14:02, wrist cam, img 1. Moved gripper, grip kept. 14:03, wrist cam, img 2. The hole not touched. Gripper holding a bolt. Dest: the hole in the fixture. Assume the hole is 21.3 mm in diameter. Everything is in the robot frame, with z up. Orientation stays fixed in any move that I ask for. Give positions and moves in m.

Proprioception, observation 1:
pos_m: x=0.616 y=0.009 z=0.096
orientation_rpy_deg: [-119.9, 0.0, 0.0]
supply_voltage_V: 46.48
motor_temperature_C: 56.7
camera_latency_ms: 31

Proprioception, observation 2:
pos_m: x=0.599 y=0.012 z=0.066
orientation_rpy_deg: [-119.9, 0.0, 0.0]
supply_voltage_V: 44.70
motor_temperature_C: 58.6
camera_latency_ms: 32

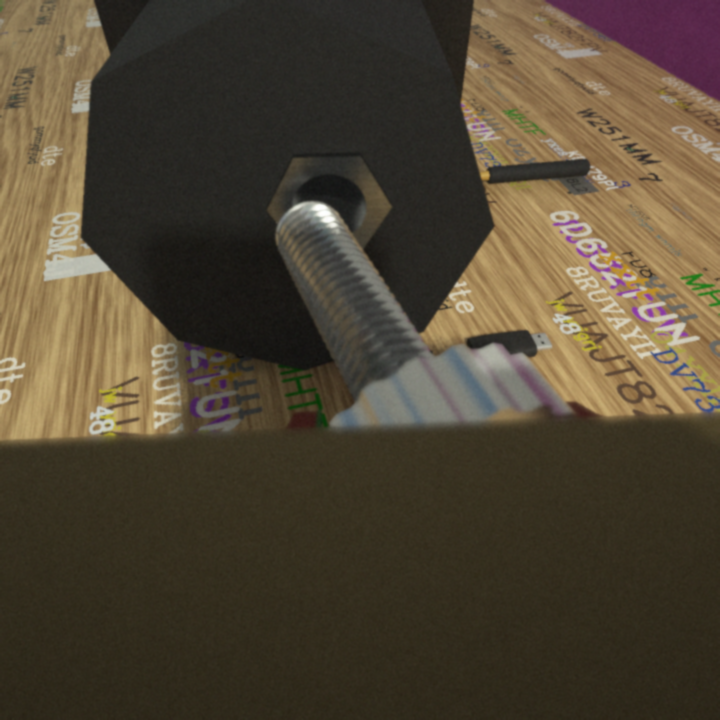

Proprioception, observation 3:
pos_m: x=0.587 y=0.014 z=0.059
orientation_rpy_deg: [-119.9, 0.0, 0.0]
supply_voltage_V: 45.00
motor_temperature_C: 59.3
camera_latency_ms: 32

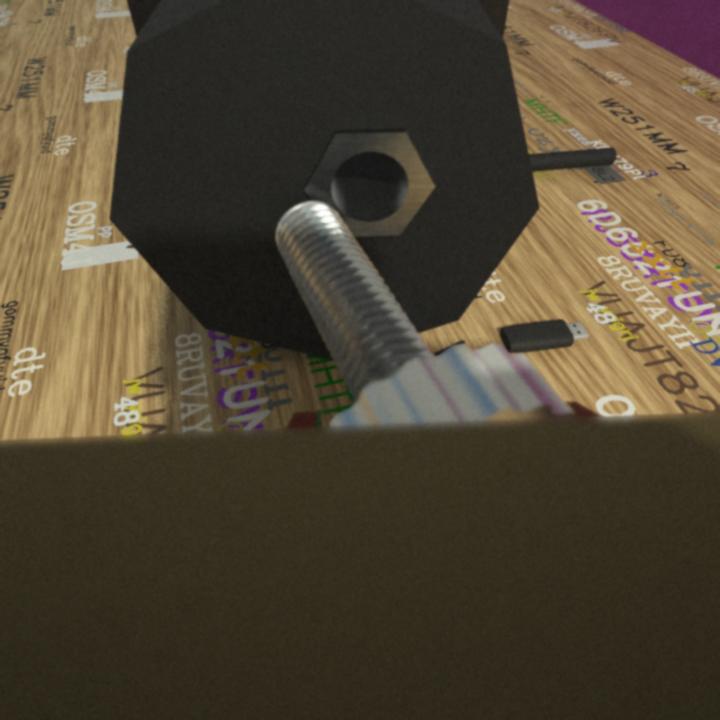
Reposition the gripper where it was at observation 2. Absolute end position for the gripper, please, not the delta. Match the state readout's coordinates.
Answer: x=0.599 y=0.012 z=0.066
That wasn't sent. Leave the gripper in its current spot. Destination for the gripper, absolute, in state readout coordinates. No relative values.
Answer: x=0.587 y=0.014 z=0.059
